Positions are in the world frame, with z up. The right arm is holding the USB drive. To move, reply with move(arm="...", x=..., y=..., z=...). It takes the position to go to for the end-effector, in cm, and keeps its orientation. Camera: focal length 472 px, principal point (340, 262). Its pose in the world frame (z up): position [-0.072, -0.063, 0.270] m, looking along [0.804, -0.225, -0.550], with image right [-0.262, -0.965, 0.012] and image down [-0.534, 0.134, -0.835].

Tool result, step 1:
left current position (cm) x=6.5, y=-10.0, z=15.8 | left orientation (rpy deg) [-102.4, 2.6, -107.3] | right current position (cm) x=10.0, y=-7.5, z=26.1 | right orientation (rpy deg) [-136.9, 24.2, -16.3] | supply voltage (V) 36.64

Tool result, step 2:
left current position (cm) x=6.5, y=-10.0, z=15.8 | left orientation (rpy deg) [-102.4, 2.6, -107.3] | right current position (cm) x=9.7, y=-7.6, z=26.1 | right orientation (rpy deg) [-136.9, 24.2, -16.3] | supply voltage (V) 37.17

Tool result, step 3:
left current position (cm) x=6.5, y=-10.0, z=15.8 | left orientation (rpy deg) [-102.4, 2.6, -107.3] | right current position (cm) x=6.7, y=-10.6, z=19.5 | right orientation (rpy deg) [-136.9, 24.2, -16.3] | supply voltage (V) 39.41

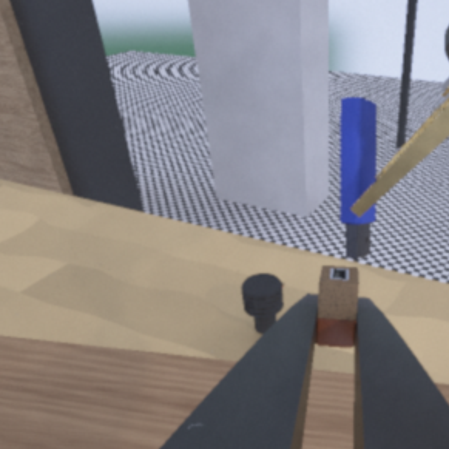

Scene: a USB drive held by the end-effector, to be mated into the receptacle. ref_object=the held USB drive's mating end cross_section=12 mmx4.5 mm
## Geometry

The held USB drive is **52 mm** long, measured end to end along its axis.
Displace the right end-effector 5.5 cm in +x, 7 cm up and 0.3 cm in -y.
move(arm="right", x=12.2, y=-10.9, z=26.5)
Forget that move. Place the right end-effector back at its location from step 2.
move(arm="right", x=9.7, y=-7.6, z=26.1)
